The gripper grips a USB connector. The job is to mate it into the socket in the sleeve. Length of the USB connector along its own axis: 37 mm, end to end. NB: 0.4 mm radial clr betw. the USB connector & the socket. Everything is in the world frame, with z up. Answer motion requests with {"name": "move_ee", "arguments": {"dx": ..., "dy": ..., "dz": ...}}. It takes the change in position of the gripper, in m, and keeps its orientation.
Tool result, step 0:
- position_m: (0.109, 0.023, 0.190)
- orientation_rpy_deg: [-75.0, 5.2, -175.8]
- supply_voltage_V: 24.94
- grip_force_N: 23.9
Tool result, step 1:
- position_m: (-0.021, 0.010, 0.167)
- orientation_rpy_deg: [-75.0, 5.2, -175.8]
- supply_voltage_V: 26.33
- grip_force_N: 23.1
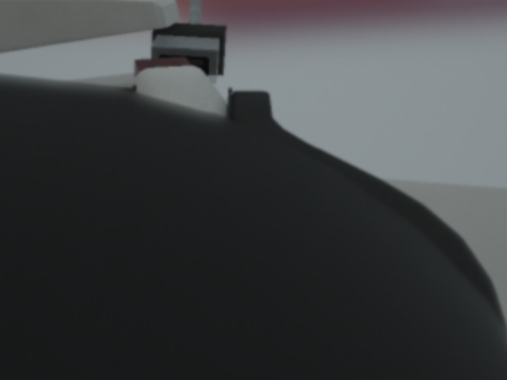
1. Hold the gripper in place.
{"name": "move_ee", "arguments": {"dx": 0.000, "dy": 0.000, "dz": 0.000}}
